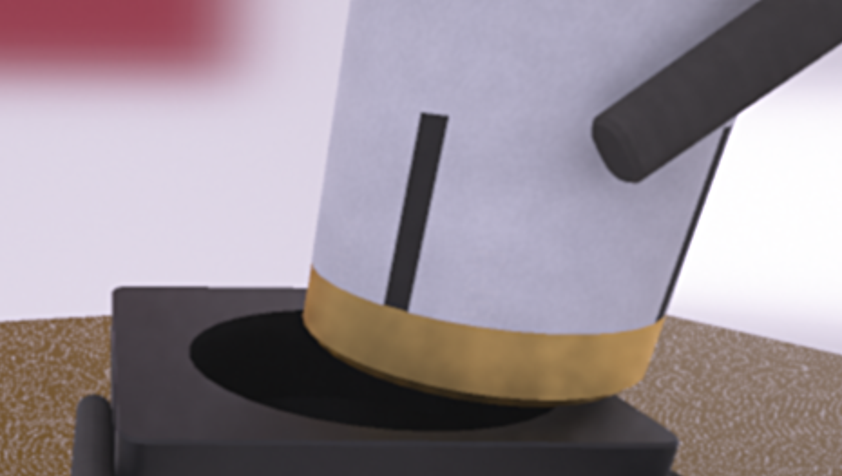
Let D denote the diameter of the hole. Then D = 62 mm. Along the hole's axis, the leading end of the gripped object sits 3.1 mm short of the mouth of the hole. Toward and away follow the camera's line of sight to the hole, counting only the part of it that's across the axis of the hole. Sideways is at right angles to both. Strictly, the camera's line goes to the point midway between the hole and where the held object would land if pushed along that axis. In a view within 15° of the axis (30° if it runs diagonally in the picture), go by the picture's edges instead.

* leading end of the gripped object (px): (462, 343)
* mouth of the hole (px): (367, 358)
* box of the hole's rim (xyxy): [188, 309, 565, 431]
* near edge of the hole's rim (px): (346, 424)
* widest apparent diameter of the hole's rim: 378 px
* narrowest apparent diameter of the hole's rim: 115 px
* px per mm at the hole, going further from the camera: 1.8
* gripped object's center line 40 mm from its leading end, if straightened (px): (511, 92)
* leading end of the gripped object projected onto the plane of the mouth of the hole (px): (459, 359)

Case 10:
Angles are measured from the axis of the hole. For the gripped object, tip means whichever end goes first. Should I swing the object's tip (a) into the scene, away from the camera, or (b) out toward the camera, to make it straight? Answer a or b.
b

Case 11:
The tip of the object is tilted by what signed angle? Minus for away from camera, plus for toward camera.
-2°

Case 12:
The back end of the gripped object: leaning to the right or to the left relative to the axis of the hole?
right

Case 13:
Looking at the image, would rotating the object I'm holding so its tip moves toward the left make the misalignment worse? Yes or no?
Yes

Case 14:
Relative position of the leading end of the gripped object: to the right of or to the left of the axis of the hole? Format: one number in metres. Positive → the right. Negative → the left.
0.0149
